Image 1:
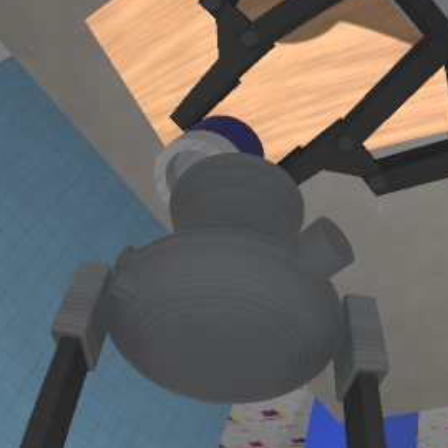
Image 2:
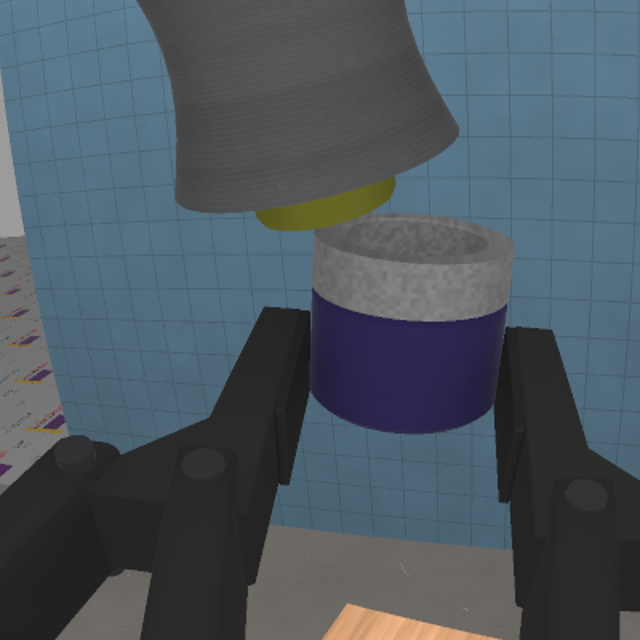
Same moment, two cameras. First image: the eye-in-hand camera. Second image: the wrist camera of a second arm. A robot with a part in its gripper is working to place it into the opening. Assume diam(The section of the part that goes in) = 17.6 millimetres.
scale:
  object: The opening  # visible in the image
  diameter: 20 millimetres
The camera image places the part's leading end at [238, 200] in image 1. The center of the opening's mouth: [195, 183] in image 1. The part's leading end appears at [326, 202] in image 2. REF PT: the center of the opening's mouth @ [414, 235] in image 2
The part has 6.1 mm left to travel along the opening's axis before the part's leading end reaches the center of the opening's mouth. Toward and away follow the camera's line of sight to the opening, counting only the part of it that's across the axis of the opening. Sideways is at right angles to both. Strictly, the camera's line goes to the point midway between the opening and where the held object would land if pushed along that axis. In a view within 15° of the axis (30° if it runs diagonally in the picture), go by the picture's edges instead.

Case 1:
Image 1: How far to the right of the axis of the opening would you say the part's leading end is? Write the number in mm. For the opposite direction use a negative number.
+12.1

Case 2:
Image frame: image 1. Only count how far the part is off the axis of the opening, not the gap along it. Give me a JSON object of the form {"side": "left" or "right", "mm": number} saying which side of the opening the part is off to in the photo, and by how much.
{"side": "right", "mm": 12.1}

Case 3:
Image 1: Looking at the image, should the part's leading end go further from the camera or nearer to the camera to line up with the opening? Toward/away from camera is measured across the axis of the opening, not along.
further

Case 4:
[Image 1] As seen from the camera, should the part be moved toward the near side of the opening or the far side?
far

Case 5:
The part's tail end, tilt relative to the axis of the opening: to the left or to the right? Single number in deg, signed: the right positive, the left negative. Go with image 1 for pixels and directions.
+15.3

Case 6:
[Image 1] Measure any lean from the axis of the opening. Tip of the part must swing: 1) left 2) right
2

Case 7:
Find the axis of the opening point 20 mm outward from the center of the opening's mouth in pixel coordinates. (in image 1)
[162, 216]

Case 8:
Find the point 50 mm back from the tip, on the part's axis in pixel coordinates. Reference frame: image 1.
[219, 350]

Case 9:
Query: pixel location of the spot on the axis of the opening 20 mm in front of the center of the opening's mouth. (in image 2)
[425, 90]

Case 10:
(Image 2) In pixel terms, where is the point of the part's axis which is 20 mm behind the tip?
[288, 45]

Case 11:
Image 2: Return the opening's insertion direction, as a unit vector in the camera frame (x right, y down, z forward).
[-0.07, 0.90, 0.43]

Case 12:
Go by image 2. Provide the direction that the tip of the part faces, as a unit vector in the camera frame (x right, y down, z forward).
[0.19, 0.82, 0.54]

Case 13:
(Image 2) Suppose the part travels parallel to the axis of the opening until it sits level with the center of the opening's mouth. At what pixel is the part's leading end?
[325, 250]

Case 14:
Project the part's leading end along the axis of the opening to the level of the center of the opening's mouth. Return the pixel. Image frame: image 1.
[245, 190]

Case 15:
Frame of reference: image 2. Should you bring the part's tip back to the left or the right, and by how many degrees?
The left, 15.0°

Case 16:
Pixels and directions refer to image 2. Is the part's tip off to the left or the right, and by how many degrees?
The right, 15.0°
